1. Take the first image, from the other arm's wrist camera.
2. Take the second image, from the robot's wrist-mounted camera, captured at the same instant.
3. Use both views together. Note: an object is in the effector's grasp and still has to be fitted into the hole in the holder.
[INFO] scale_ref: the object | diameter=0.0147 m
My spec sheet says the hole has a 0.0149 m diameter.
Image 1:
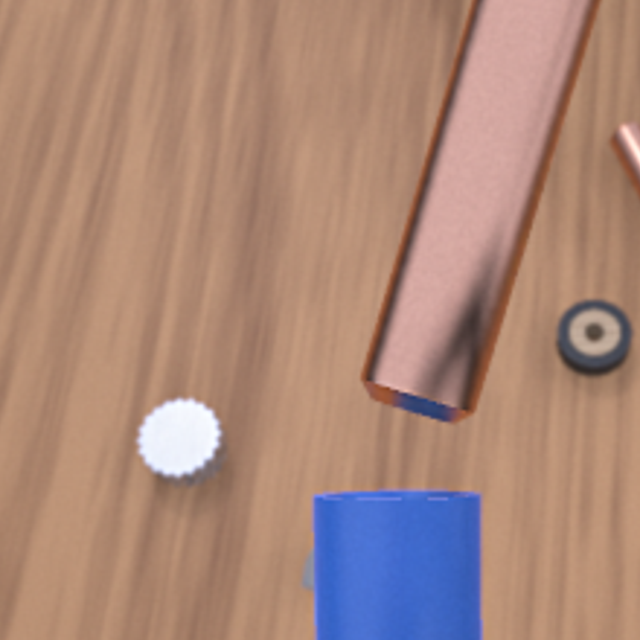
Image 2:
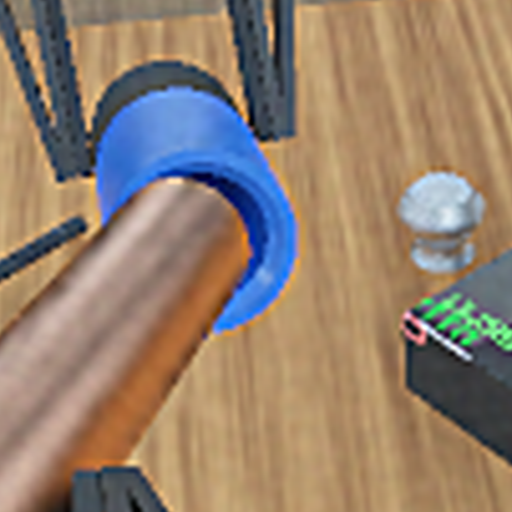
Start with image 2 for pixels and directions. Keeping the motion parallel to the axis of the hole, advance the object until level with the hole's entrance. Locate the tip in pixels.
(176,216)

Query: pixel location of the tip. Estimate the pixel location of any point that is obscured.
(184,241)

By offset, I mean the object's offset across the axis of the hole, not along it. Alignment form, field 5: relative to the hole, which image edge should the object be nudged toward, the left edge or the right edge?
Right edge

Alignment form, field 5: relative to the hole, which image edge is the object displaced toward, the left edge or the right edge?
Left edge

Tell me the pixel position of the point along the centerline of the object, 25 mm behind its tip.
(123,318)

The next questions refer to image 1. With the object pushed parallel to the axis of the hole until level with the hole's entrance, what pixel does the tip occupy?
(413,496)

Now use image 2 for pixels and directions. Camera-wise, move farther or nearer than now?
Farther

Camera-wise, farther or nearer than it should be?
Nearer

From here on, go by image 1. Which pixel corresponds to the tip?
(412,411)

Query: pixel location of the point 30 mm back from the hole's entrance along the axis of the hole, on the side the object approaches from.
(394,252)

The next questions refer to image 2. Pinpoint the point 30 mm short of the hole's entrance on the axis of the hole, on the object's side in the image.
(230,327)

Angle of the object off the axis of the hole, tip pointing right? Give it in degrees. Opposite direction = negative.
+17

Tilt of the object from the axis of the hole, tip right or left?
Right

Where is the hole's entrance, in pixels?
(201,241)

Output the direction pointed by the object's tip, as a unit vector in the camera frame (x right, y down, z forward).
[0.30, -0.20, 0.93]

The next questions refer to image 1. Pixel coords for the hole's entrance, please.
(397,494)
